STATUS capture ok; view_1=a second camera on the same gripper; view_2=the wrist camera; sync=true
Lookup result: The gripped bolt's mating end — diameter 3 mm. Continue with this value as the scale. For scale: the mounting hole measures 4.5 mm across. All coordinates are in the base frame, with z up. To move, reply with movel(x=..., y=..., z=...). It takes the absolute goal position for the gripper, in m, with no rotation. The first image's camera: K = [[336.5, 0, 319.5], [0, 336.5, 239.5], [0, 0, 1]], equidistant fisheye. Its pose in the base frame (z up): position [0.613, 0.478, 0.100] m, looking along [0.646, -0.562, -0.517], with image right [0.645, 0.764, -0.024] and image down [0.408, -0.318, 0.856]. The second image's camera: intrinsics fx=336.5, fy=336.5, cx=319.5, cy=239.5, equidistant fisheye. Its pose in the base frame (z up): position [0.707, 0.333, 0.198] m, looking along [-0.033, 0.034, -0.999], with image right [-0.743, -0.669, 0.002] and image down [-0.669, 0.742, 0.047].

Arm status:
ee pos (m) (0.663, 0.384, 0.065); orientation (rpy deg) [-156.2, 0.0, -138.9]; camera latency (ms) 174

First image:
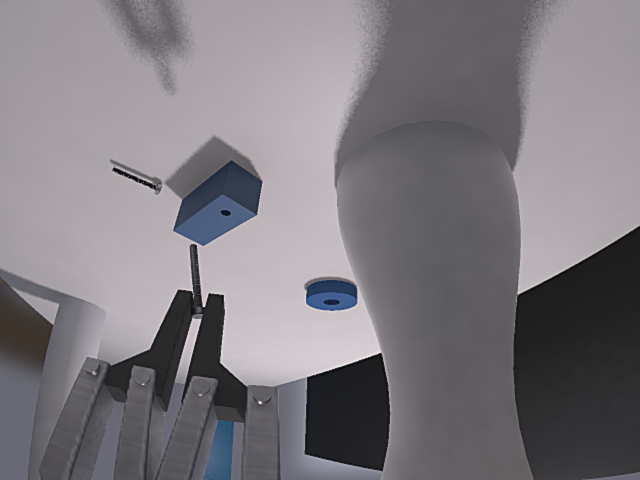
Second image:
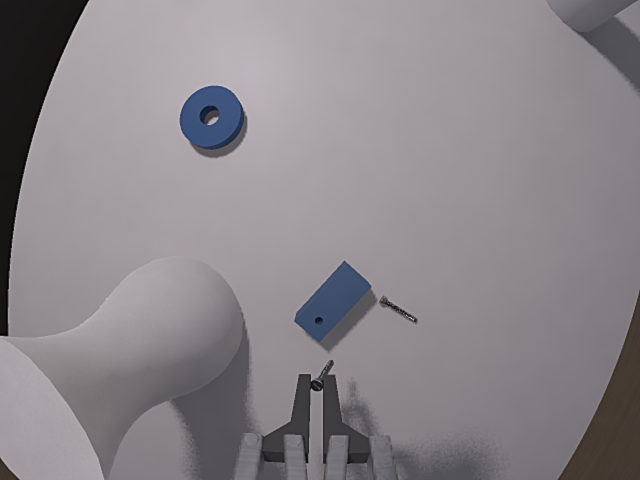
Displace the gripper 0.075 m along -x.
movel(x=0.588, y=0.384, z=0.065)
